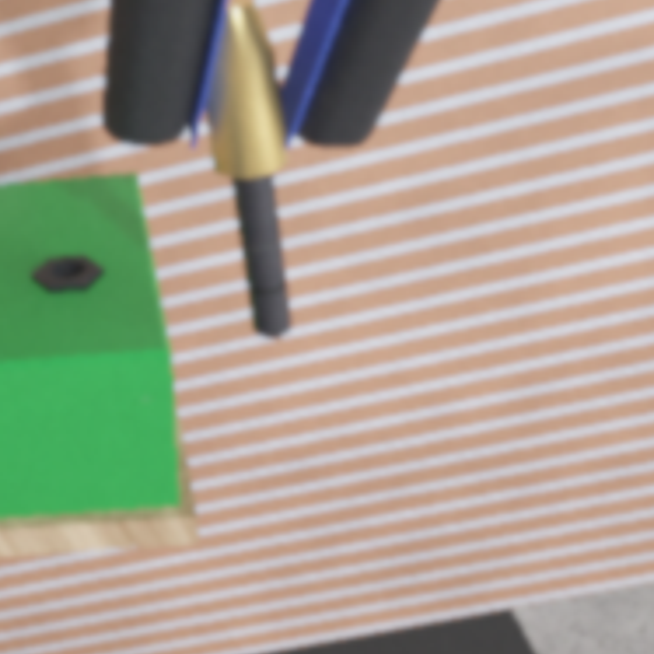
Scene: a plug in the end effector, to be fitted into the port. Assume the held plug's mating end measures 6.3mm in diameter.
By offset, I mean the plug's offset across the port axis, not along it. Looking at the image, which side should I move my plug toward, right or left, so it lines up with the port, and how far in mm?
Left, 35 mm

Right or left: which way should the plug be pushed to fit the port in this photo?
It should be pushed to the left.

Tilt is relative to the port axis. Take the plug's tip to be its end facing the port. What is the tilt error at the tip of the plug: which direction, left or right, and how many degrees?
Right, 7°

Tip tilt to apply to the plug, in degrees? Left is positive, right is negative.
+7°

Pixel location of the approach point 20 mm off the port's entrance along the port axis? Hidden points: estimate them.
(57, 173)

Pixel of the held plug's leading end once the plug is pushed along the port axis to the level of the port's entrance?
(273, 338)

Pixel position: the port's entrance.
(67, 269)

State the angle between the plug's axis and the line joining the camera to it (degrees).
56

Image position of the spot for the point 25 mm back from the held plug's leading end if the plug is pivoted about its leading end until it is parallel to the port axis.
(274, 189)

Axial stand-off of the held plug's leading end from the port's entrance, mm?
1 mm

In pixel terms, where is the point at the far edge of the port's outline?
(68, 261)

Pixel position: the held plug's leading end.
(273, 331)

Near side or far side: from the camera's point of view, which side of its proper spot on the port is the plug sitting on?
Near side

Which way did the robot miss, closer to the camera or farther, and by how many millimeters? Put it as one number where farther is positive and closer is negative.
-27 mm

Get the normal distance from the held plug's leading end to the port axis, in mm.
45
